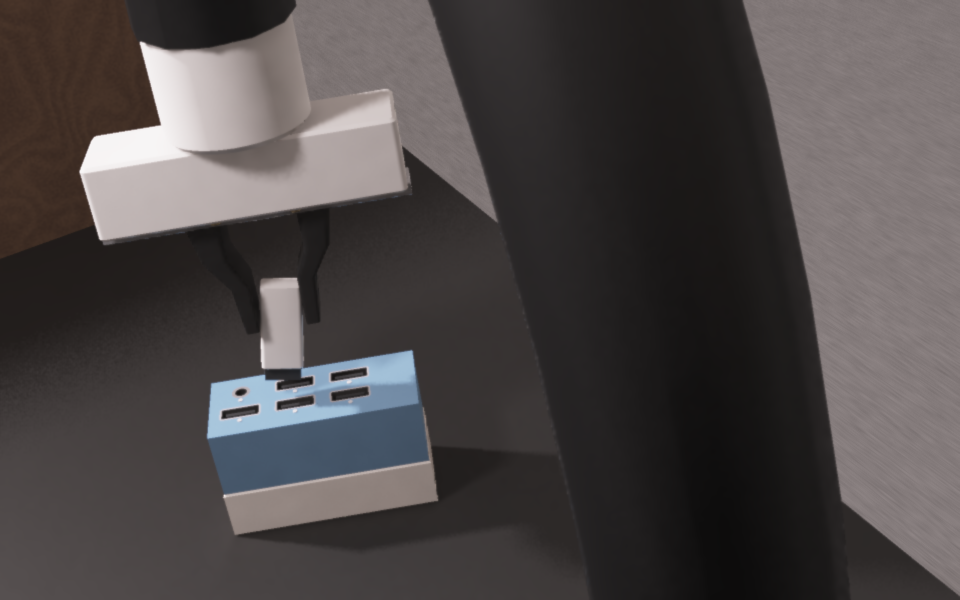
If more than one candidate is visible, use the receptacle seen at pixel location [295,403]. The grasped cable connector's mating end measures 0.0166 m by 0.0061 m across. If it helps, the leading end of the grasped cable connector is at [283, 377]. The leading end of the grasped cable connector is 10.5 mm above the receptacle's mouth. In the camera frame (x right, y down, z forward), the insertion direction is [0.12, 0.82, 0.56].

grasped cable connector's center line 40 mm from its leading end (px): [281, 298]
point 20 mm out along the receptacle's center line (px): [286, 368]
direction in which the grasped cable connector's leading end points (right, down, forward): [-0.03, 0.91, 0.42]
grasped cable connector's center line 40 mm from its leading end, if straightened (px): [265, 306]
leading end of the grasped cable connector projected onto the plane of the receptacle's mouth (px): [287, 395]
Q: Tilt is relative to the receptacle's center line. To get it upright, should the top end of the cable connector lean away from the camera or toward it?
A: toward
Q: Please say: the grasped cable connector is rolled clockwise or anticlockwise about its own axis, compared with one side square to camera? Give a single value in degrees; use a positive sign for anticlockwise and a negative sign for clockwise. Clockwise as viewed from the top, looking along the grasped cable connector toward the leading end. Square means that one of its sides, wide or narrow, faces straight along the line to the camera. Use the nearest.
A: -2
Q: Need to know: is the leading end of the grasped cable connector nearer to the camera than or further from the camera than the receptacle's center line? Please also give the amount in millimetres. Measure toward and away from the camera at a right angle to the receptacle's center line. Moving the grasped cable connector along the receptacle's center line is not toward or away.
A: further, 7.2 mm
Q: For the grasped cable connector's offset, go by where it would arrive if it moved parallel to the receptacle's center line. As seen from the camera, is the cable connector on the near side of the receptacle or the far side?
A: far
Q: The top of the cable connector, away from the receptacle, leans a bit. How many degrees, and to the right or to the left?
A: 11° to the right
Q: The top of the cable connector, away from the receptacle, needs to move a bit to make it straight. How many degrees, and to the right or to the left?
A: 11° to the left
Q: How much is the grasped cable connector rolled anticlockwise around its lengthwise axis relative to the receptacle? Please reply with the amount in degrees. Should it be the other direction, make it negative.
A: 0
